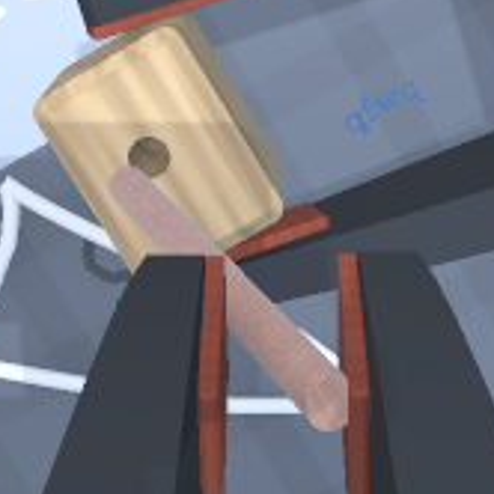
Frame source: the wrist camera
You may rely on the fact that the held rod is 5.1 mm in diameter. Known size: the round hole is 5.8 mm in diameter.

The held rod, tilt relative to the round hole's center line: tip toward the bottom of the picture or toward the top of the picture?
Up
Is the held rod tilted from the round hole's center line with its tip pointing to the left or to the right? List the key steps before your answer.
Tip at (128, 185)
50 mm back along its center line: (258, 325)
If it were straight, that would be at (82, 306)
The difference has a component of 174.1 px to the right
At about 10.15 px/mm, that's 174.1 / 10.15 = 17.2 mm
Its tail end leans asin(17.2 / 50) = 20° that way, so its tip points to the left
Answer: Left
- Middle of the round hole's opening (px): (149, 157)
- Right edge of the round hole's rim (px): (170, 157)
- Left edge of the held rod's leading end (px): (109, 187)
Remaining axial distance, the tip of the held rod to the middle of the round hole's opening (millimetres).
Hard to tell when looking along the axis: probably 0 to 16 mm. A side view would help.
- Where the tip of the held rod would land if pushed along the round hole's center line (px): (136, 165)
